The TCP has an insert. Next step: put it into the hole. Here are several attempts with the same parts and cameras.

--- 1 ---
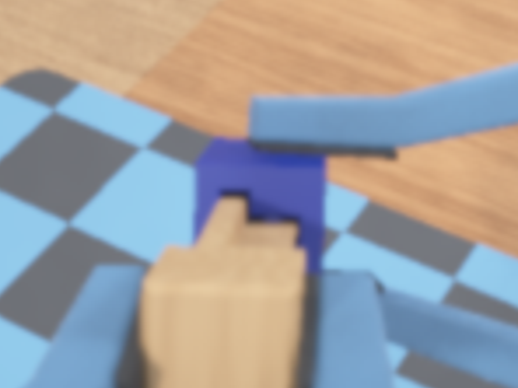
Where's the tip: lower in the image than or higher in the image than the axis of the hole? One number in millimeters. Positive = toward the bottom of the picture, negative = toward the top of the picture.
0.0
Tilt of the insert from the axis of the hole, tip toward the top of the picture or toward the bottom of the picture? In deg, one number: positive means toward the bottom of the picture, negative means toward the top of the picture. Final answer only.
0
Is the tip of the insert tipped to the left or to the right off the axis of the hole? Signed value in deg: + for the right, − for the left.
0
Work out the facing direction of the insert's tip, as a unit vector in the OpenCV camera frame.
[-0.03, -0.13, 0.99]

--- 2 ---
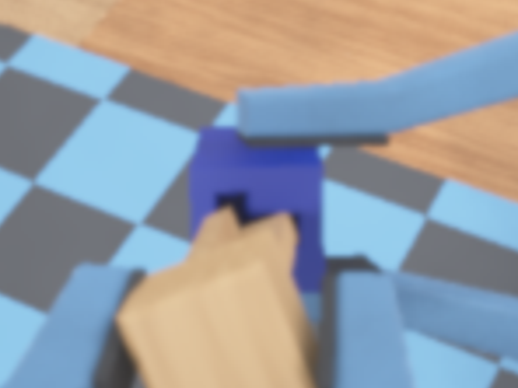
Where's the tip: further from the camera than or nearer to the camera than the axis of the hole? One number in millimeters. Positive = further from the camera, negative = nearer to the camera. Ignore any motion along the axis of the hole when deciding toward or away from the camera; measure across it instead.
0.0
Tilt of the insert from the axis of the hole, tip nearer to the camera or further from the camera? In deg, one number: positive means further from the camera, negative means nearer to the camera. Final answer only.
4
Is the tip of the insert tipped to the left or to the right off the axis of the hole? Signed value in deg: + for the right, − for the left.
3
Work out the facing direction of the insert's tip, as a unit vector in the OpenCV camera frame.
[-0.03, -0.13, 0.99]

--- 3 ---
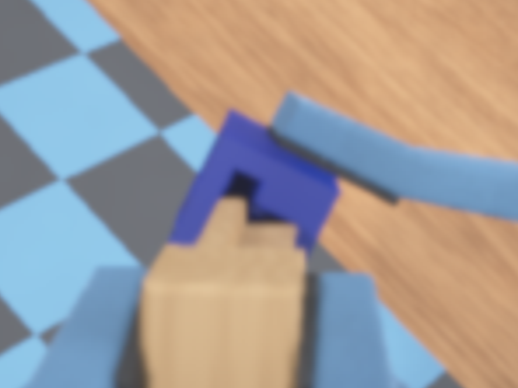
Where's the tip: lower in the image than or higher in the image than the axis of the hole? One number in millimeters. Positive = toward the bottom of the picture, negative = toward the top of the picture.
1.4
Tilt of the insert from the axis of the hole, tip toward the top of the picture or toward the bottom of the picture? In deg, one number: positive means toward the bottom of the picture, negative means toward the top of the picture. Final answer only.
1
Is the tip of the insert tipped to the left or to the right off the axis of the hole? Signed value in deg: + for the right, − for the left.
3
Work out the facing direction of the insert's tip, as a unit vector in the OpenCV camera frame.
[-0.03, -0.13, 0.99]

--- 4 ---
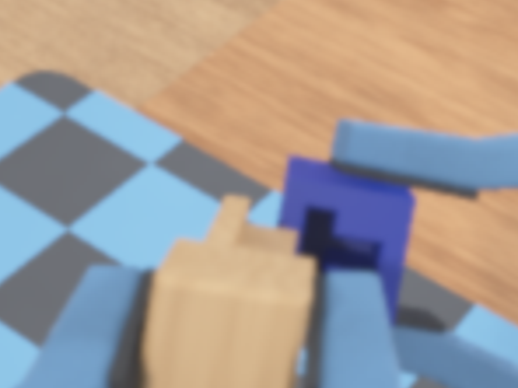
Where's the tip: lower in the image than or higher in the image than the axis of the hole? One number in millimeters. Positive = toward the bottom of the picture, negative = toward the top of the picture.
-3.0
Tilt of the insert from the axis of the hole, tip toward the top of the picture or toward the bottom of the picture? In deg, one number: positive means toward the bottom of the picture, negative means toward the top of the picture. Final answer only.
-2
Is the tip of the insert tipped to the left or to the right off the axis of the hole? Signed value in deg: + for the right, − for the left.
1
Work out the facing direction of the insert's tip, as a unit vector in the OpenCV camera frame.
[-0.03, -0.13, 0.99]

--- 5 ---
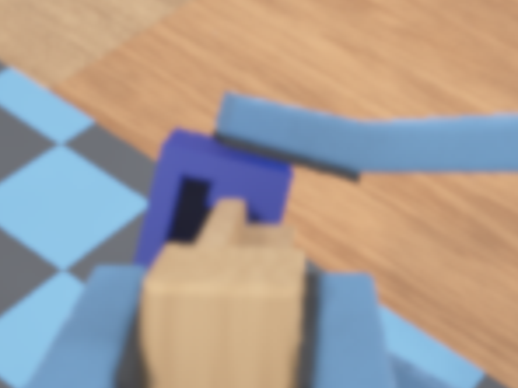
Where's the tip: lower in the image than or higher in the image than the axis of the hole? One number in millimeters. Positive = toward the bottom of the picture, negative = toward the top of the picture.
2.2
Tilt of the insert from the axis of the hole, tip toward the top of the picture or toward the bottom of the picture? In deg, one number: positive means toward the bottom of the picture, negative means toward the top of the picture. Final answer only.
-3
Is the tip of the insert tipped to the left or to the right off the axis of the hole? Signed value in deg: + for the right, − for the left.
4
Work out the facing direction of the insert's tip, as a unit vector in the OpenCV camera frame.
[-0.03, -0.13, 0.99]

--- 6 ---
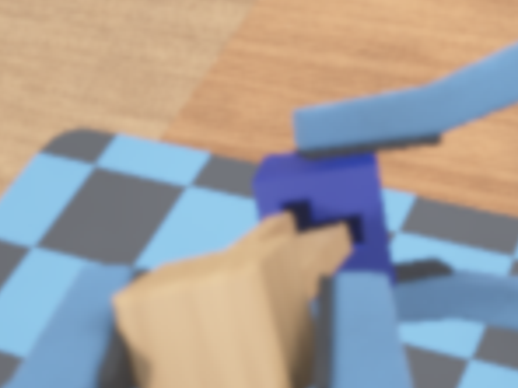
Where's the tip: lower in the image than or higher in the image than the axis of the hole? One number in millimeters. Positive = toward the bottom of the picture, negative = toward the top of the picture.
-0.8
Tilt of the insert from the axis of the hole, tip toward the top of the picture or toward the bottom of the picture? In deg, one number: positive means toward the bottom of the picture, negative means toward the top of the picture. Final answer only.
1
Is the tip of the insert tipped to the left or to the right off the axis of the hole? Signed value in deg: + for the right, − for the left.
10
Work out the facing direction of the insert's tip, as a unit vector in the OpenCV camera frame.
[0.14, -0.11, 0.99]

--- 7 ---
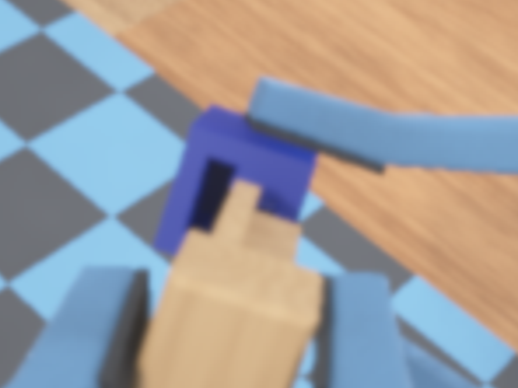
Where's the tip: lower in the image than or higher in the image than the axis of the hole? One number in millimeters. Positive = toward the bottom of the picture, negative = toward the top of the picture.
2.1
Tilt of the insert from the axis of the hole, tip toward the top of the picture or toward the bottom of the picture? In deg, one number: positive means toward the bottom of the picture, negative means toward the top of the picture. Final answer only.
-2
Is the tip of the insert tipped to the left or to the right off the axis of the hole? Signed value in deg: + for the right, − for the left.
1
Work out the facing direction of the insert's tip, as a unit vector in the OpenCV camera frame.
[-0.02, -0.17, 0.98]

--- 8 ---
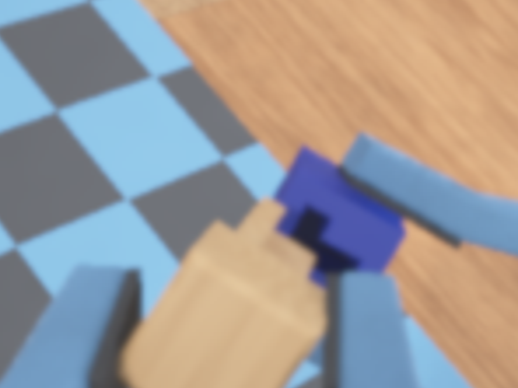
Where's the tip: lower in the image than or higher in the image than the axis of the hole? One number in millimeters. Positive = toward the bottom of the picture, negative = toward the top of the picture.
-4.7
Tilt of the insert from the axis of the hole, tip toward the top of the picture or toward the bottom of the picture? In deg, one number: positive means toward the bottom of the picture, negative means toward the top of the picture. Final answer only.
2
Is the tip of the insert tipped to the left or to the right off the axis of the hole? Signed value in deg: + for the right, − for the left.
3
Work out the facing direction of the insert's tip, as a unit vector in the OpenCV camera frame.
[0.03, -0.10, 0.99]
